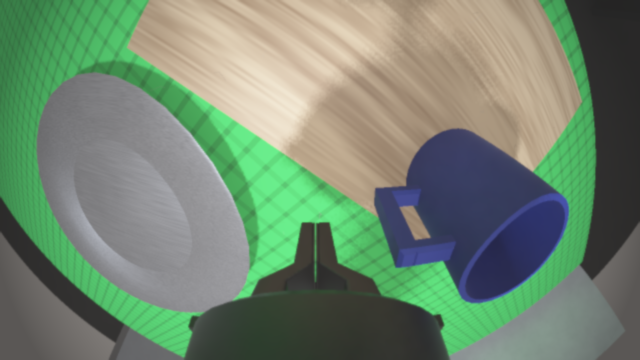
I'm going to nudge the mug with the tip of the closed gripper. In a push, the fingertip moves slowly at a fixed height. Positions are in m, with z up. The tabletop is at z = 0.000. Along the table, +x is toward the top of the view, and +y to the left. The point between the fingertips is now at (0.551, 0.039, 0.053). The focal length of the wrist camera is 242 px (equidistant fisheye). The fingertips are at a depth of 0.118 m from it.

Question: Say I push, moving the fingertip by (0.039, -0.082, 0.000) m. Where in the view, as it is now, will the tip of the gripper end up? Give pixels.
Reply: (482, 170)

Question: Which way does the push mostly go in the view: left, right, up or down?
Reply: right

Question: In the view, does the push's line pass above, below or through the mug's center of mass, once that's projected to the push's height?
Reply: Above it

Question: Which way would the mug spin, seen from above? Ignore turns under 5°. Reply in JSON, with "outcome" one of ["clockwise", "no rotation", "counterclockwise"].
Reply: {"outcome": "clockwise"}

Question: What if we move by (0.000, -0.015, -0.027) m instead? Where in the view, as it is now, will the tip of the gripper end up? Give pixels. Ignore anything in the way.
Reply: (341, 208)

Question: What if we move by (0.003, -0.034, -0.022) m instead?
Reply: (374, 209)

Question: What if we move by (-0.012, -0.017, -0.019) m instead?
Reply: (343, 233)

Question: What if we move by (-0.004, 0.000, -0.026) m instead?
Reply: (315, 215)

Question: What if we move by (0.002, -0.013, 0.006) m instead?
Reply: (343, 245)

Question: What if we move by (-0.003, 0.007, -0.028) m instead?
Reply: (304, 212)
